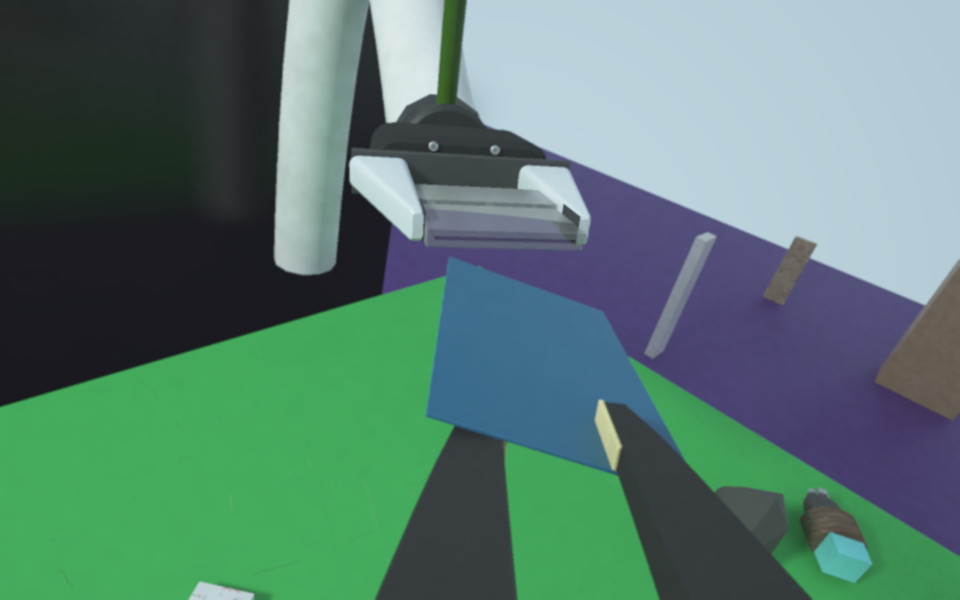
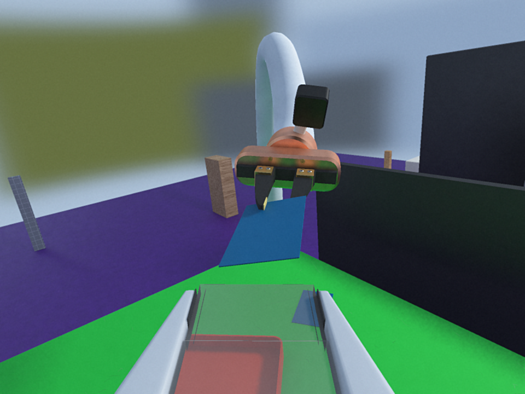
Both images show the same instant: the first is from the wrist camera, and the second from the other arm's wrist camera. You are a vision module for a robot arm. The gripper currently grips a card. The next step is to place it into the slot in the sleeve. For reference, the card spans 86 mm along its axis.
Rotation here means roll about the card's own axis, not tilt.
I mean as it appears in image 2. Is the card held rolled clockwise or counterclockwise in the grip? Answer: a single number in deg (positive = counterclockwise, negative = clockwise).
16
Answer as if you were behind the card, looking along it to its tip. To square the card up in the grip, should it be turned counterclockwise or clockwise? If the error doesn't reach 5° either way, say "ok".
Counterclockwise
